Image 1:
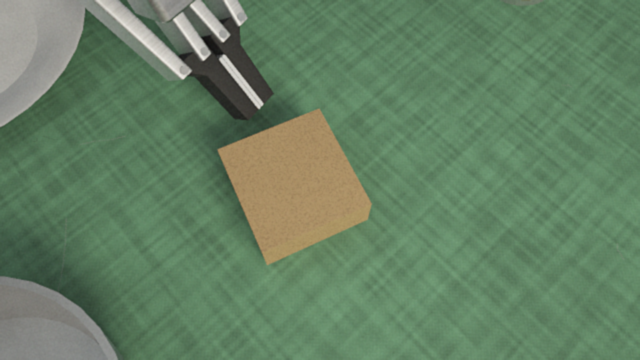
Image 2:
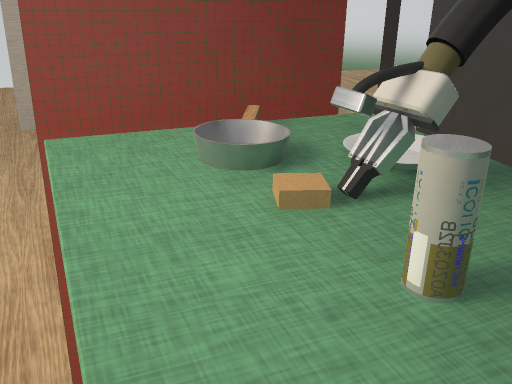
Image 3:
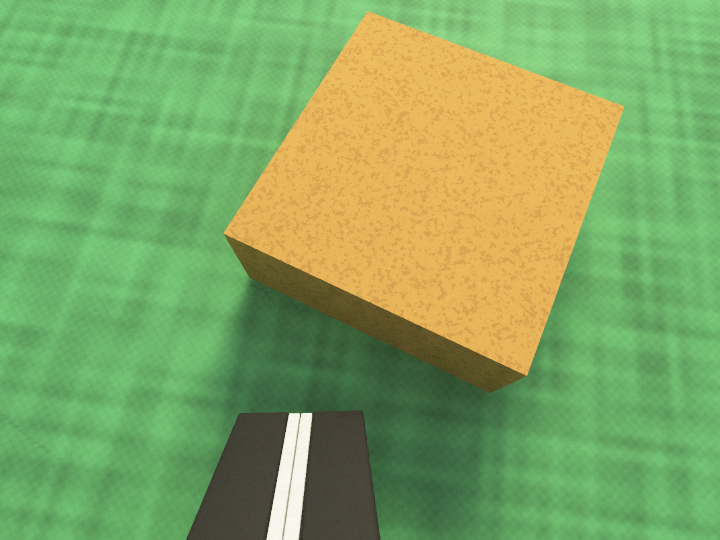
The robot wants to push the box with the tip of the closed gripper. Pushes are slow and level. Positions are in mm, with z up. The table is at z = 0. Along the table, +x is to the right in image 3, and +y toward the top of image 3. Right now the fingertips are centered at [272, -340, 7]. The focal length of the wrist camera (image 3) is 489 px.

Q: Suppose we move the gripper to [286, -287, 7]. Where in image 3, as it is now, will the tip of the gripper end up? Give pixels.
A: [375, 206]

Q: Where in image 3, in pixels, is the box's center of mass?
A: [427, 196]

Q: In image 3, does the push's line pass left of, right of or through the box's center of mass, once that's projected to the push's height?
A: Left of it

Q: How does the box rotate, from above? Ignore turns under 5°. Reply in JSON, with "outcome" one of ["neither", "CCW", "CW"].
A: {"outcome": "CW"}

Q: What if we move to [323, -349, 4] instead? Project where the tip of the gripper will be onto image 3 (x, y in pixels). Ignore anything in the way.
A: [570, 502]

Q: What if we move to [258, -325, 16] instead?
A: [225, 364]

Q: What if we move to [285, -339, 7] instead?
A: [368, 447]
